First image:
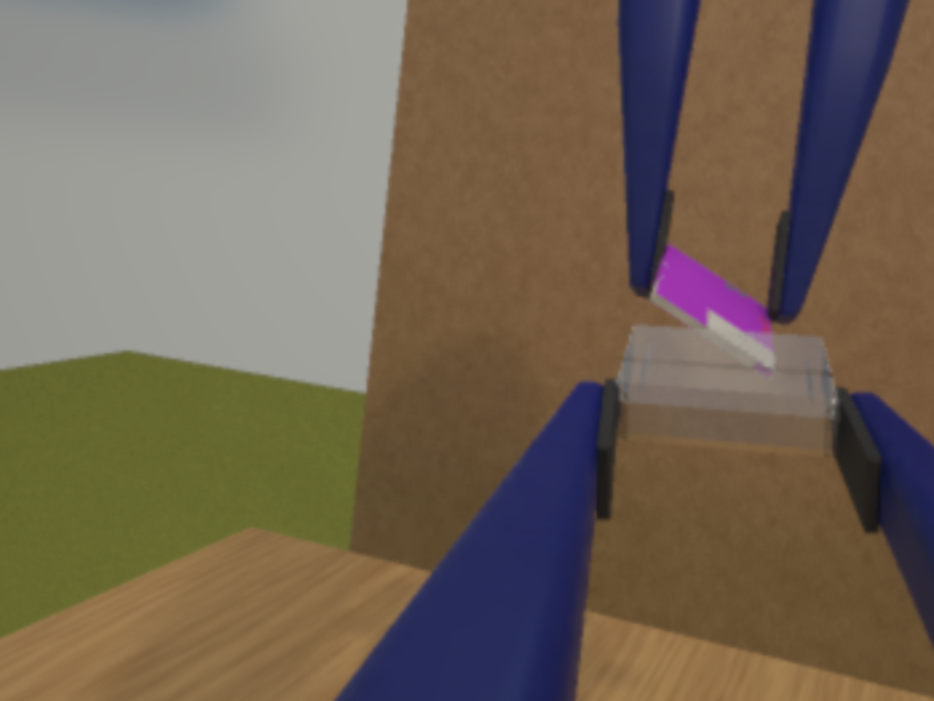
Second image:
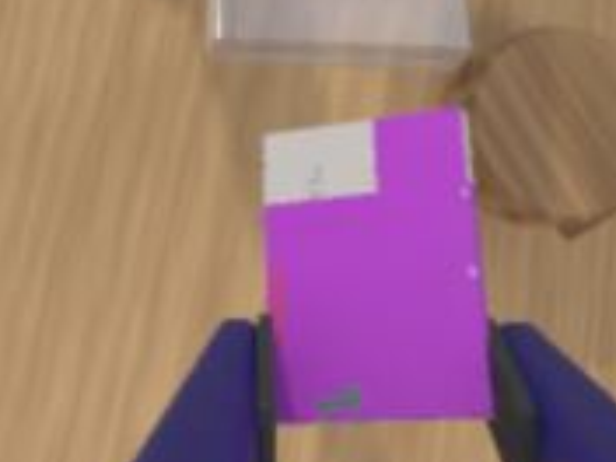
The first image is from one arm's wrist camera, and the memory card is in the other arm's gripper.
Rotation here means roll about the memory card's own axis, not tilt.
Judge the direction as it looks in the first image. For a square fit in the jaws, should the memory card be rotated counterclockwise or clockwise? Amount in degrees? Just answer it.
counterclockwise, 23.8°
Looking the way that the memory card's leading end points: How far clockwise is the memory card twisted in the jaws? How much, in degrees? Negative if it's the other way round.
-23.8
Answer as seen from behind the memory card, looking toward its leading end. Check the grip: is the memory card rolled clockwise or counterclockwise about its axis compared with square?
counterclockwise
